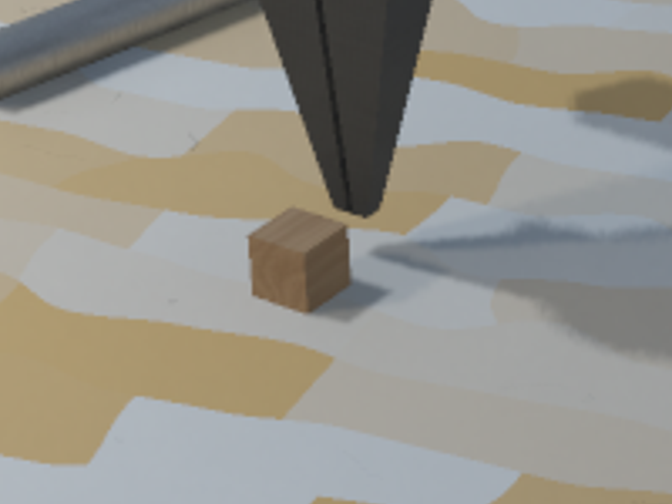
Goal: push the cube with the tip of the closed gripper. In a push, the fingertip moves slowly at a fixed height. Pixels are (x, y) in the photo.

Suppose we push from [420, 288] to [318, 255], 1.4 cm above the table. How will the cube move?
It slides along with almost no turn.
